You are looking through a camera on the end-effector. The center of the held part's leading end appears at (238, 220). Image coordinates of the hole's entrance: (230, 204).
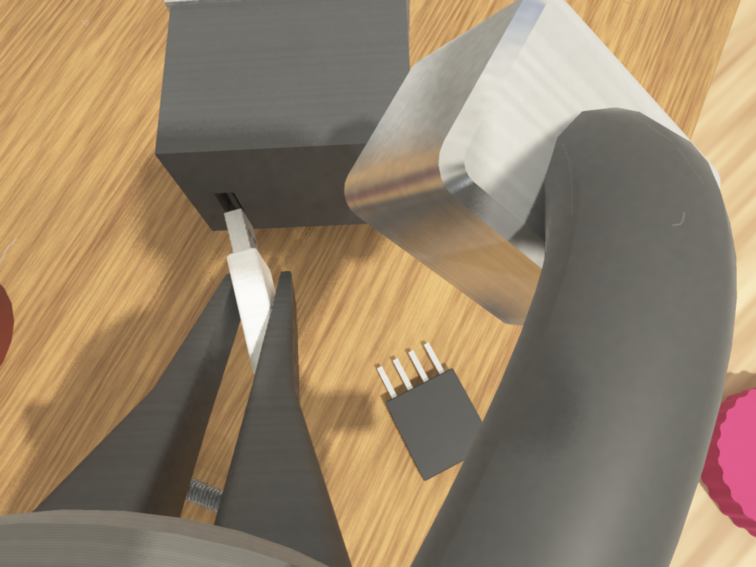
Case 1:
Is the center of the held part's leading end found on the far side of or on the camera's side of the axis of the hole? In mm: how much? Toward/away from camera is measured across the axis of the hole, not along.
3 mm to the camera's side
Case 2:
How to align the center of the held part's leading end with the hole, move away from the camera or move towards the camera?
Away
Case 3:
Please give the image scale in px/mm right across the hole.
3.9
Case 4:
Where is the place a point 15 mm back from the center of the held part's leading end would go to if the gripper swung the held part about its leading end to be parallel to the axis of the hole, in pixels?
(236, 275)
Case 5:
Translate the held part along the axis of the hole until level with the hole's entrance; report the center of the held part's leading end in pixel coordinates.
(239, 199)
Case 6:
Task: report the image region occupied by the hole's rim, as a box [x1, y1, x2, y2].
[213, 192, 246, 215]
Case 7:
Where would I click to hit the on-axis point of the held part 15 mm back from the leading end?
(251, 273)
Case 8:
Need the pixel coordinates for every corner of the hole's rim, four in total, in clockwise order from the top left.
(213, 193), (233, 192), (246, 214), (227, 215)
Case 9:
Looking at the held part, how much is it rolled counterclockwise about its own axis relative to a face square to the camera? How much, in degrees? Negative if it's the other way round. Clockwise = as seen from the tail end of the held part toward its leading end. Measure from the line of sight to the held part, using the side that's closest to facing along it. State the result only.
9
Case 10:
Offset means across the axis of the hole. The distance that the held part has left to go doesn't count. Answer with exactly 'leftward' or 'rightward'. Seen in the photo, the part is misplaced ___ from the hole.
rightward
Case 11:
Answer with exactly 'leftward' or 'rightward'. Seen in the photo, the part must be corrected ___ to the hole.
leftward
